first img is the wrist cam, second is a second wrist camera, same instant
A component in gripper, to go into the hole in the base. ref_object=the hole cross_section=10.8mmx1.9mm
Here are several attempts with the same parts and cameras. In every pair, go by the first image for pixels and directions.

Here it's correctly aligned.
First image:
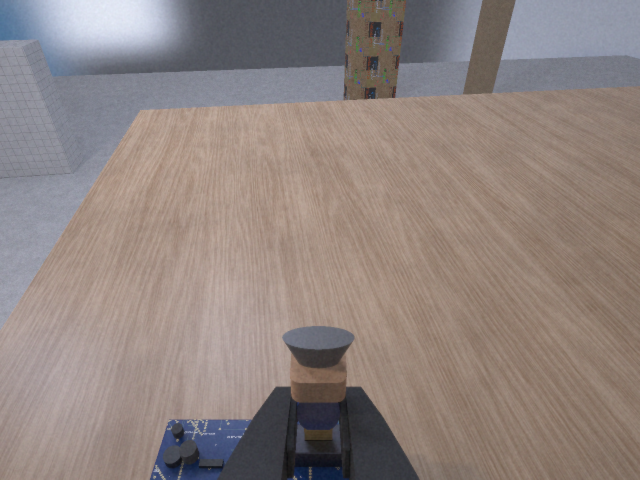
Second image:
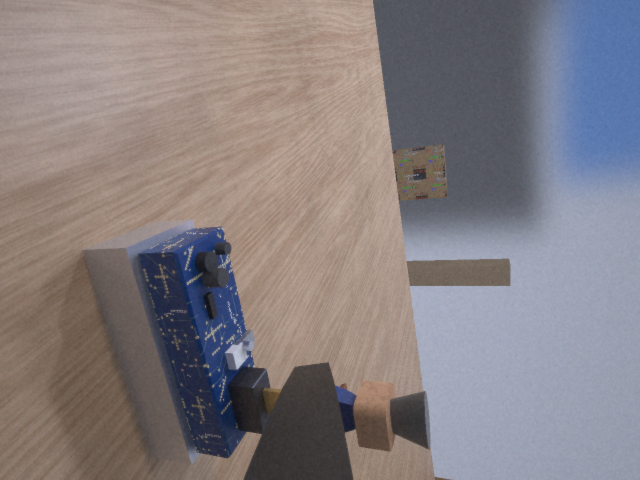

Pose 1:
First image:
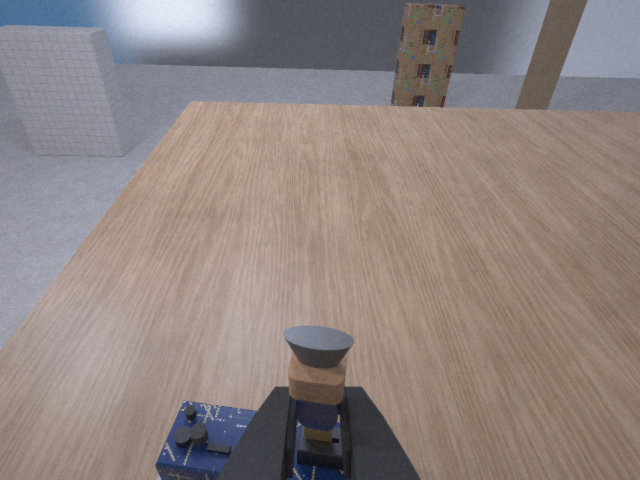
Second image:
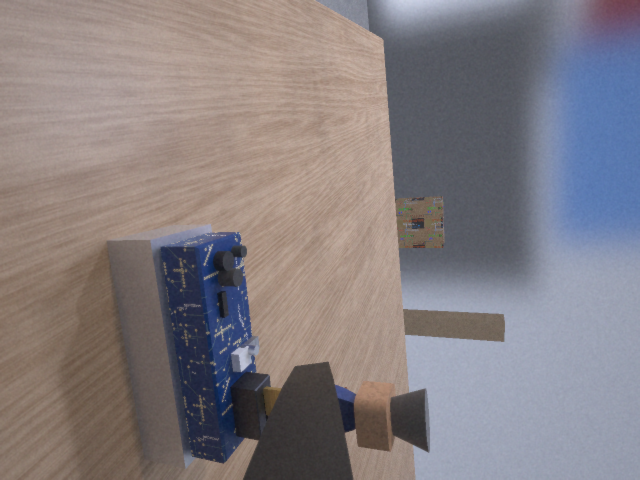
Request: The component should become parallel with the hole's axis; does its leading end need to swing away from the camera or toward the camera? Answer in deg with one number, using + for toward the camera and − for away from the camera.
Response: 0

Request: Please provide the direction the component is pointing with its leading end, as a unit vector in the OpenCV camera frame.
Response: [0.00, 0.81, 0.59]

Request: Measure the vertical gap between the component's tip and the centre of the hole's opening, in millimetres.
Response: 0.3
